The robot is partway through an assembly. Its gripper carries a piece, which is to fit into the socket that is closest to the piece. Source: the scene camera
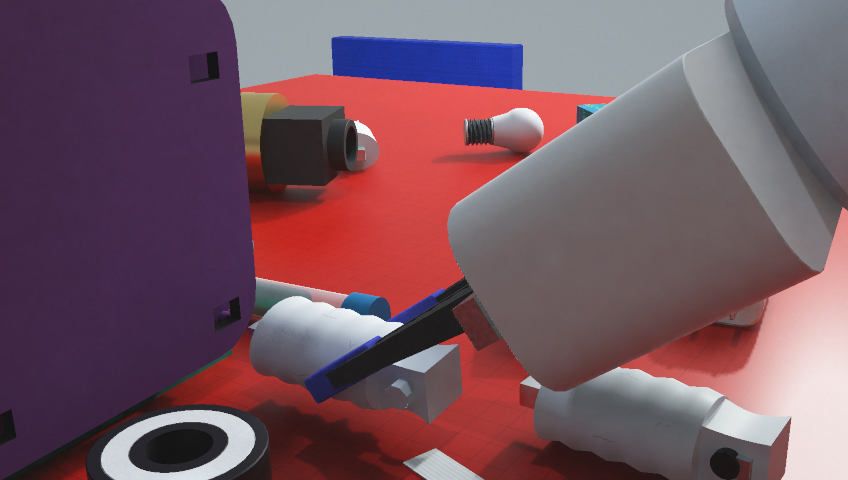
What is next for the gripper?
Tilt the piece's rear end 3° toward the top of the picture and 4° away from the viewer, pivoting on its tip. Twist it 6° clockwise, as seen from its rear end. Shift the piece 2.0 mm toward the top of the picture and 6.8 mm toward the viewer. Then guide it straight in.
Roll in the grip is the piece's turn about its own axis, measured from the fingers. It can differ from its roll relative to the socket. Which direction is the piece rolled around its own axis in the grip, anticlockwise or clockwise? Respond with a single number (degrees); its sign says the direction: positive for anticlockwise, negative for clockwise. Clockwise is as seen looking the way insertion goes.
6
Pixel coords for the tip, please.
[261, 329]
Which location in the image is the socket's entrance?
[227, 314]
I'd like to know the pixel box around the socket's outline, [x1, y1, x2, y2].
[212, 296, 240, 332]
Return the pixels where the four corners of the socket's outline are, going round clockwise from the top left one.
[212, 309], [238, 296], [240, 319], [215, 332]
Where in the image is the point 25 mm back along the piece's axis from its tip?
[325, 348]
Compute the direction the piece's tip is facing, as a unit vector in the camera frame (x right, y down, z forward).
[-0.82, -0.16, 0.55]
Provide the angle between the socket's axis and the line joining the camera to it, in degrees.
50
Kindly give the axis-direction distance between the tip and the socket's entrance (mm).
8.1
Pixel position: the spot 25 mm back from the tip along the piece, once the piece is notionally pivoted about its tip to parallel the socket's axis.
[330, 345]
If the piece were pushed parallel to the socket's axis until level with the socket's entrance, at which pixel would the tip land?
[239, 324]
